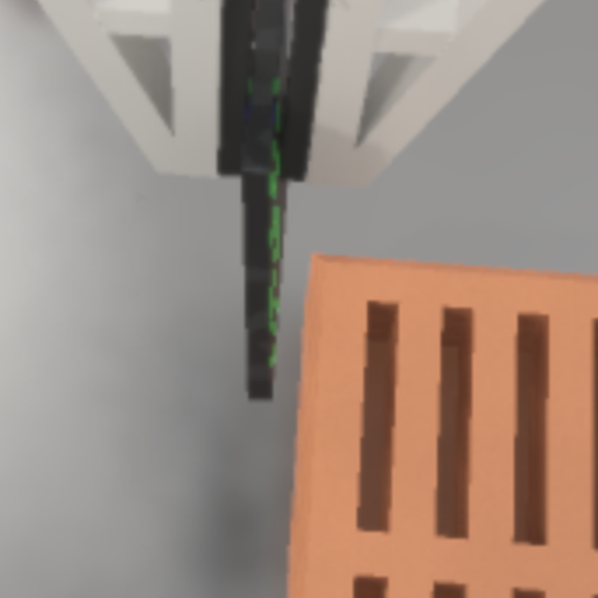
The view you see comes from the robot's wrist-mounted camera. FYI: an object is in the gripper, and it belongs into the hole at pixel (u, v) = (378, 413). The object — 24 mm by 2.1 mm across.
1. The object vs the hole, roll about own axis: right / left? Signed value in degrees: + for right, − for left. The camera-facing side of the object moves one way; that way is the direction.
0

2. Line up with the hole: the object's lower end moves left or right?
Right

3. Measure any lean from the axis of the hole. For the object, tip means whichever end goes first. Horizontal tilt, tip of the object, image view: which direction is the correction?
Left

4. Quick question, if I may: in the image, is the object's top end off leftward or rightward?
It is off 5° leftward.

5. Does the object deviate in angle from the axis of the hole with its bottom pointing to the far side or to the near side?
Near side

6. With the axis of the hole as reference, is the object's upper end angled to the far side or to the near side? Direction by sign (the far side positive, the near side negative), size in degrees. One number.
13

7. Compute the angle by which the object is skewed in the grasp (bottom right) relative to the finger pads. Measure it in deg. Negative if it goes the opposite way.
3

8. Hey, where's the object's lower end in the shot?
[268, 287]

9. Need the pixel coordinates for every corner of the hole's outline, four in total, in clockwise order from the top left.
[367, 300], [399, 303], [389, 532], [356, 530]

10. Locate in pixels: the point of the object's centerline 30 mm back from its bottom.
[266, 64]

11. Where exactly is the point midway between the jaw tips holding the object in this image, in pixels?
[263, 157]

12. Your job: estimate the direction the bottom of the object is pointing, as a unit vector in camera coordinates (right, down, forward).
[0.05, 0.59, 0.80]

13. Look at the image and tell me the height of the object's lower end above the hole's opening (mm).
33 mm

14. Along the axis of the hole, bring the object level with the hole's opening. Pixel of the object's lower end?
[258, 395]

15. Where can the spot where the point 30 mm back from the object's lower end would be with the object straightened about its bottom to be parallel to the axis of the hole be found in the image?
[282, 144]
